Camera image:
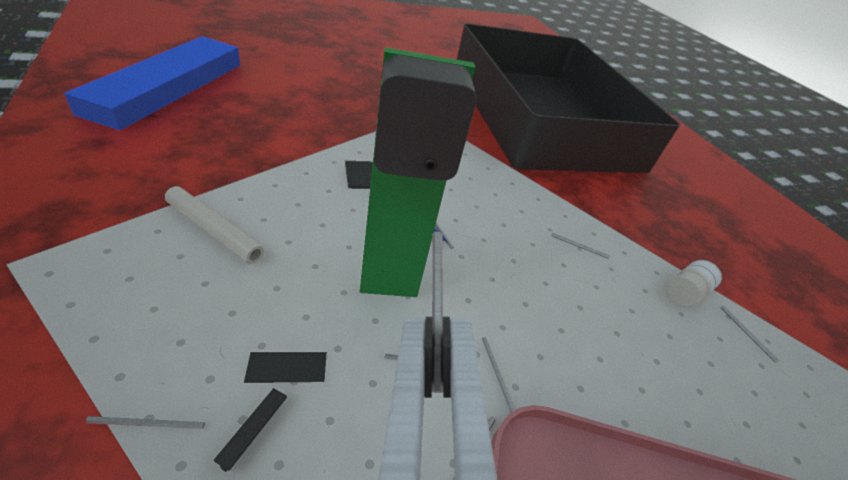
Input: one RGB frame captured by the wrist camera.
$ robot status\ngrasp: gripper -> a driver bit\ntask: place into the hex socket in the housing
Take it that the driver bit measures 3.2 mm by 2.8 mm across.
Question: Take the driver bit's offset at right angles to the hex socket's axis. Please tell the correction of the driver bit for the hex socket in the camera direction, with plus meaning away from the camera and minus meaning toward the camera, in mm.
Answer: +10.8 mm

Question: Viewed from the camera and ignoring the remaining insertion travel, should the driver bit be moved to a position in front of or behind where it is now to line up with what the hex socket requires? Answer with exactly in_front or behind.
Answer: behind

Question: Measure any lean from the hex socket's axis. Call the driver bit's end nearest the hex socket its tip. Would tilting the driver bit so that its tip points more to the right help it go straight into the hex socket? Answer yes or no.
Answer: no

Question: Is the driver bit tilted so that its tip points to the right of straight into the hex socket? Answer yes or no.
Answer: yes

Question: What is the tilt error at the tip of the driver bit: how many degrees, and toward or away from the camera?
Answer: 18° toward the camera

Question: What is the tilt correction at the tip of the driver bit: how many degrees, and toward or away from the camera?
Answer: 18° away from the camera

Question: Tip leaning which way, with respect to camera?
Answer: Toward the camera.
